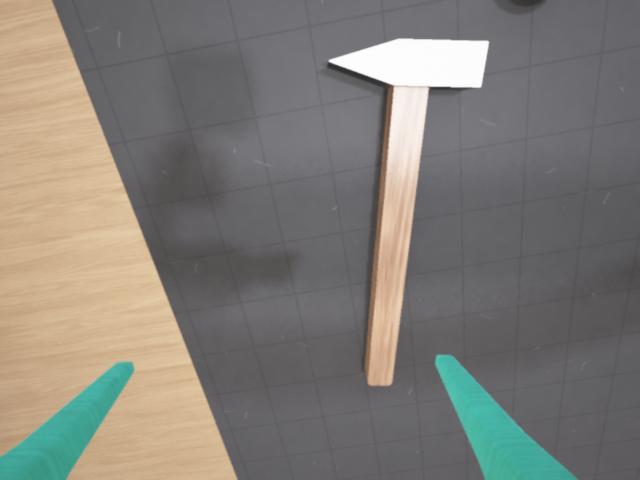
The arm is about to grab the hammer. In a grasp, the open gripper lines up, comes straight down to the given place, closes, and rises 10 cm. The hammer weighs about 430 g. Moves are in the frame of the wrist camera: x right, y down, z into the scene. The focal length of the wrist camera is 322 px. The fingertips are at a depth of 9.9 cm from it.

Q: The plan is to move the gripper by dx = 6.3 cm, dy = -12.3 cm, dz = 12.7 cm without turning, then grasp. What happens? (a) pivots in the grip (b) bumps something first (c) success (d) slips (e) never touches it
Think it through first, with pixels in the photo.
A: Open fingertips: (328, 119) and (460, 118)
Their height above the table: 0.8 cm
Way in: clear.
The fingers overlap it by 1.1 cm from their tips.
Width at the pads: 2.2 cm
Once gripped, the pads press on it head-on.
Weight: about 430 g
Center of mass: (411, 99), 1.2 cm horizontally from the middle of where it's gripped
The pads can hold that.
Answer: c
